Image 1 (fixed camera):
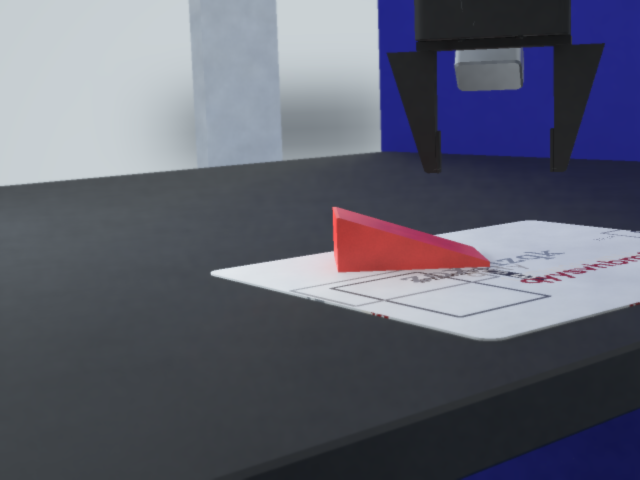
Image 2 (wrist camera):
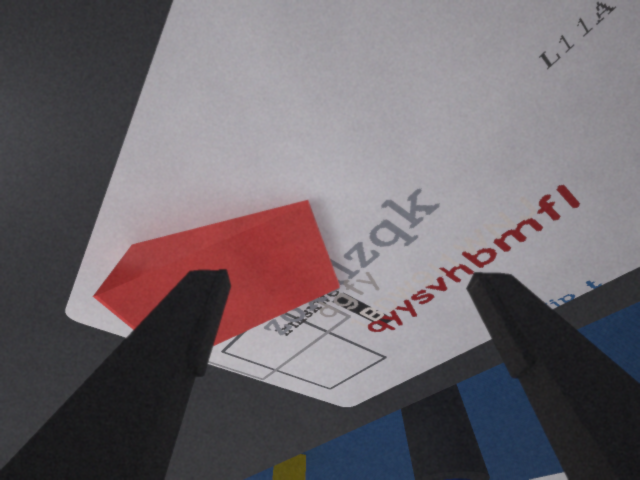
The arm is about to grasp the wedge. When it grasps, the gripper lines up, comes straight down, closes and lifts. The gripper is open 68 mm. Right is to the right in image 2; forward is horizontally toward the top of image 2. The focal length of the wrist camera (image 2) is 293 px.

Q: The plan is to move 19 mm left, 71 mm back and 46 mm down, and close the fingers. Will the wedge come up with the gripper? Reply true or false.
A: false

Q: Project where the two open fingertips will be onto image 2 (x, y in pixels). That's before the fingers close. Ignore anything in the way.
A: (239, 304) and (360, 305)

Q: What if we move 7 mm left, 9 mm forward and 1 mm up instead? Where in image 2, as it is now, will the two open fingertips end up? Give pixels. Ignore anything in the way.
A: (196, 254) and (455, 257)
